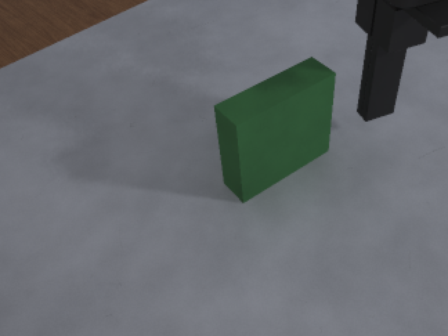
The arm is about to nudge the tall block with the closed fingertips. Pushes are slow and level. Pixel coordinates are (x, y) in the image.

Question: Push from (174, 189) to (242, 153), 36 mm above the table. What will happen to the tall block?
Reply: It slides along with almost no turn.
